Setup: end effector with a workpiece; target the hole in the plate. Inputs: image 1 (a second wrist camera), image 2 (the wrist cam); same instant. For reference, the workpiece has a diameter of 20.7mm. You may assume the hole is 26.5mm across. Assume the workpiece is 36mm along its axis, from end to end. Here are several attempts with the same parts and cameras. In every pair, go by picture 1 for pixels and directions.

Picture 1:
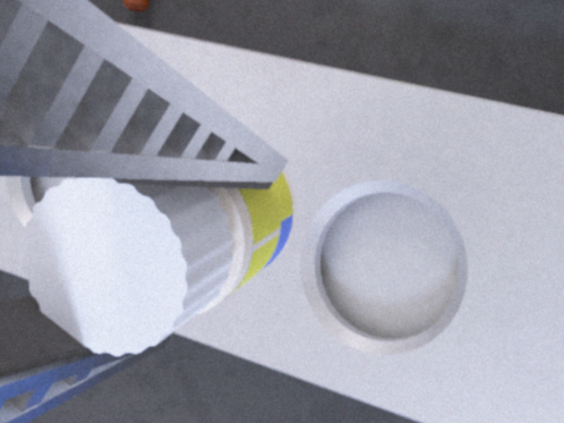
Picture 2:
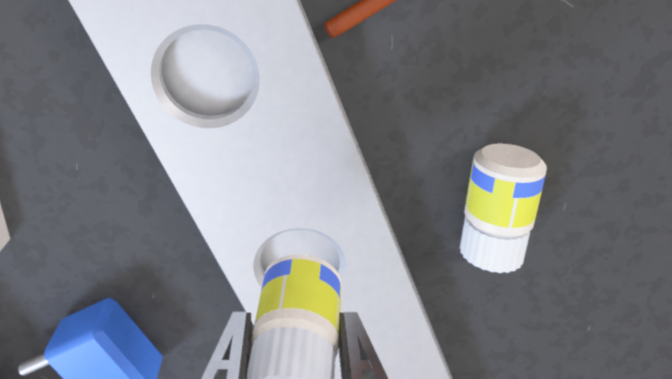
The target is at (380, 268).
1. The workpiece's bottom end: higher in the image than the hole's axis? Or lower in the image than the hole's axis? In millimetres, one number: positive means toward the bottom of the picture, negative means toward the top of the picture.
-13

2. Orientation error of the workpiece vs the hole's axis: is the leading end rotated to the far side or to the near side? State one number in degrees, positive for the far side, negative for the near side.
3.0

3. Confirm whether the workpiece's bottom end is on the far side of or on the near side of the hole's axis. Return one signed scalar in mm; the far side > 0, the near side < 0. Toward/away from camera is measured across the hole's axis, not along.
12

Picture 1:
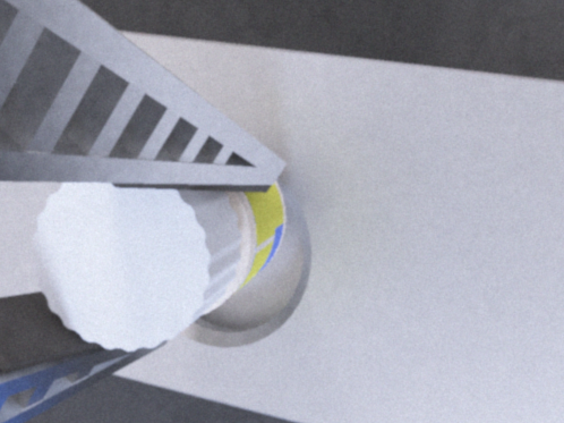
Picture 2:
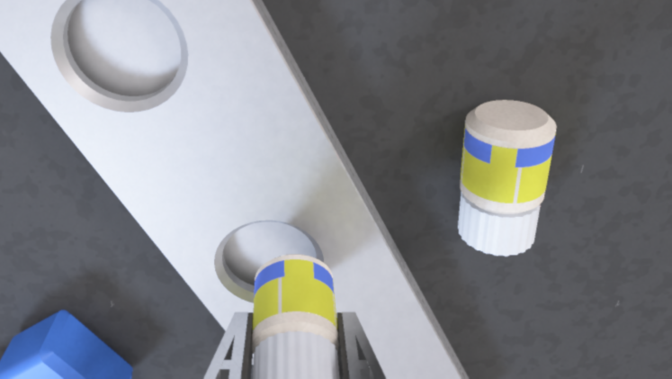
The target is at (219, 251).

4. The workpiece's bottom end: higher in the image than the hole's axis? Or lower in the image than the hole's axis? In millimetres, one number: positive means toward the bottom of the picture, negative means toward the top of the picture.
-6

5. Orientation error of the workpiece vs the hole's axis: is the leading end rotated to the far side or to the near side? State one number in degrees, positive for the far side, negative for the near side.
6.9

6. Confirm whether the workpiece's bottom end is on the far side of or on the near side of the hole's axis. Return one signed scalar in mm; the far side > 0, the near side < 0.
-4

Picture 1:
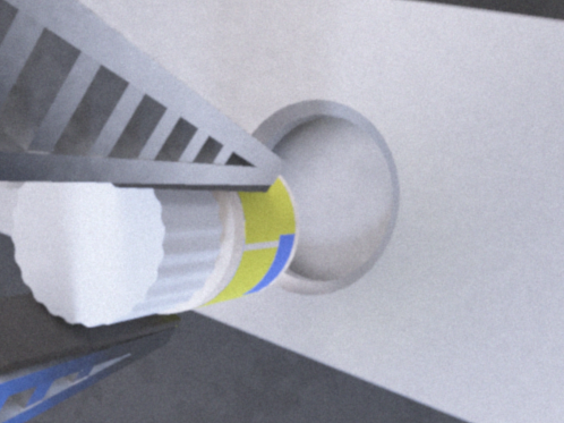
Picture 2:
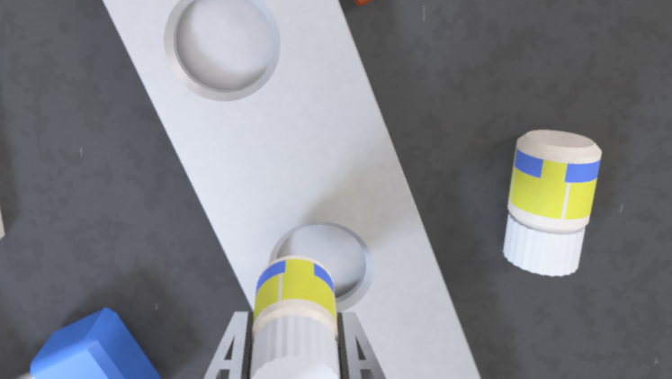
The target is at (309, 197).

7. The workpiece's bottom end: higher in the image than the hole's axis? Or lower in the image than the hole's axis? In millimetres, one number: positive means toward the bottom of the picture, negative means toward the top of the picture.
5

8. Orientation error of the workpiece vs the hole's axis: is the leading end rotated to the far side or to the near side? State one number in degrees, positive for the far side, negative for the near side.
7.9

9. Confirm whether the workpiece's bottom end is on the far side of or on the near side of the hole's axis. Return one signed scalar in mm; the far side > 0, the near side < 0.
5

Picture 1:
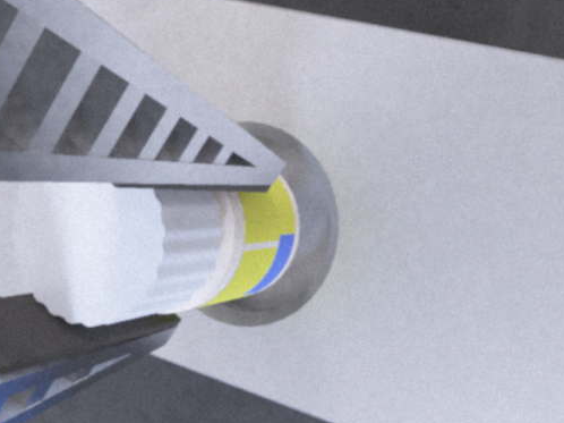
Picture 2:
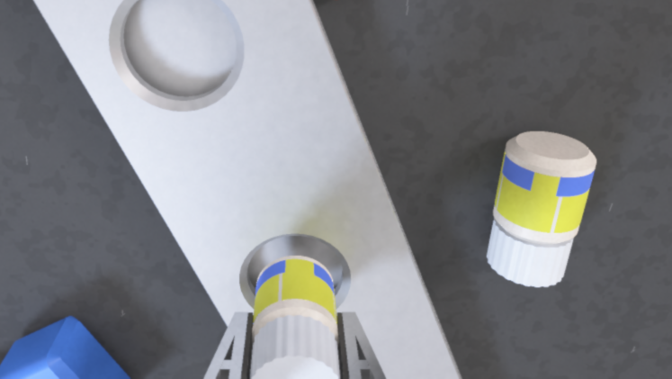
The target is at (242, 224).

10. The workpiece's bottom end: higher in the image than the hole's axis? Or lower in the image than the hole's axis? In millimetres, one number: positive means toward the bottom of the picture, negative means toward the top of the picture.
0

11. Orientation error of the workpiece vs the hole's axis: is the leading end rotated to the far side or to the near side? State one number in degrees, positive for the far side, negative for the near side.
0.0

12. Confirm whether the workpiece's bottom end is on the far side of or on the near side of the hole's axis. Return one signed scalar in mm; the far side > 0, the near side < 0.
0

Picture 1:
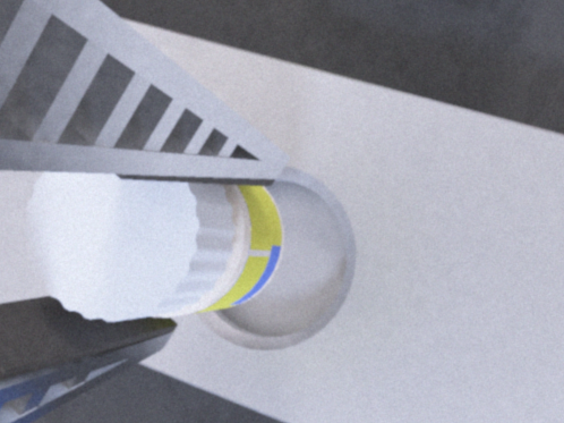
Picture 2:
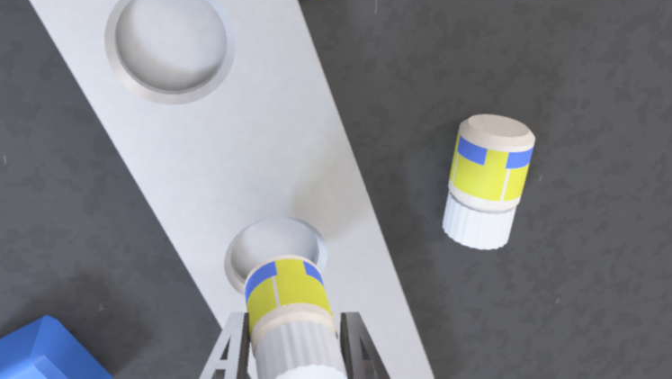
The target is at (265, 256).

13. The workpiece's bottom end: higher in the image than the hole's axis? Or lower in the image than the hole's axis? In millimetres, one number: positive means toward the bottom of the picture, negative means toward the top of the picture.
-1

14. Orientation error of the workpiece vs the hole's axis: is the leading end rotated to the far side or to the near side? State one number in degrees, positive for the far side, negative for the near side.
4.4

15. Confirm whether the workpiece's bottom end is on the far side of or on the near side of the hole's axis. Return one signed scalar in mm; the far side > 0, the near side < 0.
3

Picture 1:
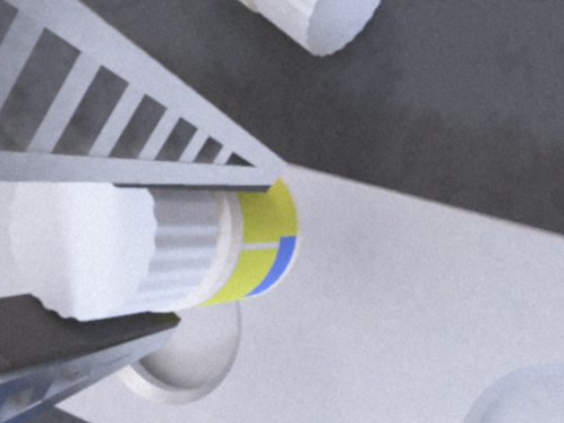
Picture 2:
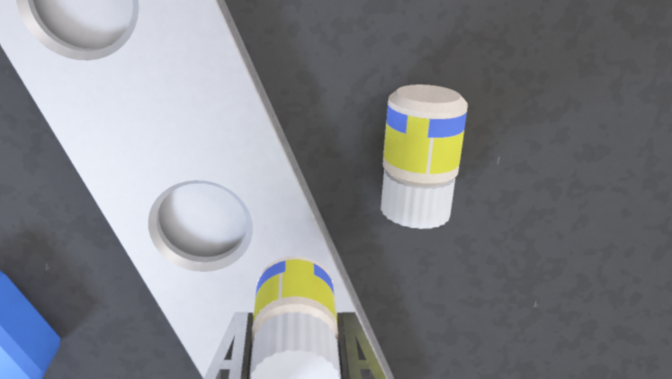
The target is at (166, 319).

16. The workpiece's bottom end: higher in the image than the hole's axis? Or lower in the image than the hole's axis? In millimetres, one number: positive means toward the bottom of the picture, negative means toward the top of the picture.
-13

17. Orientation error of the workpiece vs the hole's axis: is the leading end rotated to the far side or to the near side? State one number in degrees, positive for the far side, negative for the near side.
0.0

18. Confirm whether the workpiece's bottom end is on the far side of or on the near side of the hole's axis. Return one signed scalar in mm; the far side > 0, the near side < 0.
-26
